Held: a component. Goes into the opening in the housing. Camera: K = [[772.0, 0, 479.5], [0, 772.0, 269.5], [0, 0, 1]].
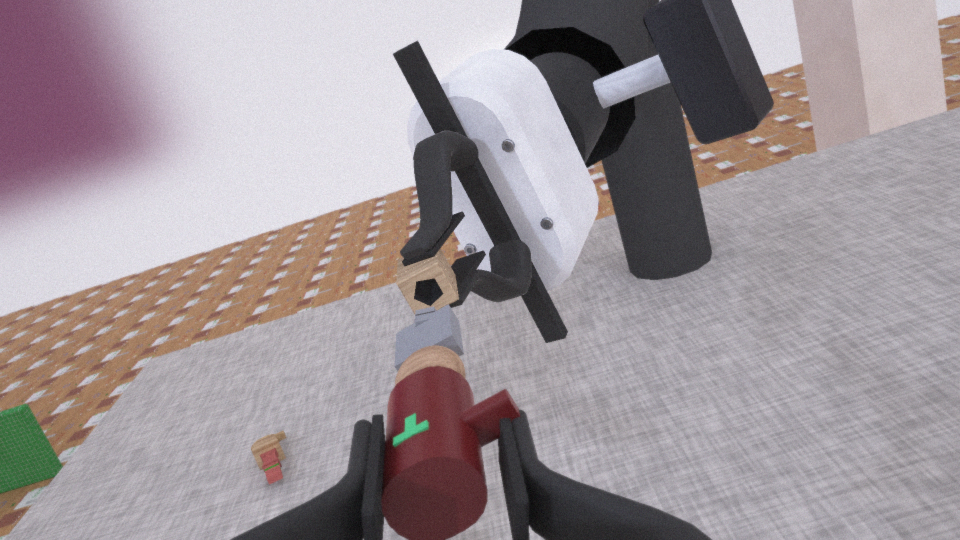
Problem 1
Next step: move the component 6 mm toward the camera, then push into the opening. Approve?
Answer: Not yet. That move goes the wrong way. Turn the component 2 degrees clockwise, as seen from its back end. Shift the component 6 mm away from the camera. Then guide it straight in.
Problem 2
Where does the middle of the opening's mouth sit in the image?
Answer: (427, 291)
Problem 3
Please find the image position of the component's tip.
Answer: (427, 319)
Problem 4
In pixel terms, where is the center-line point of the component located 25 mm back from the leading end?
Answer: (429, 360)
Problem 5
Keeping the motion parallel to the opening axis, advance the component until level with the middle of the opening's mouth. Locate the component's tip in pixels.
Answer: (425, 274)
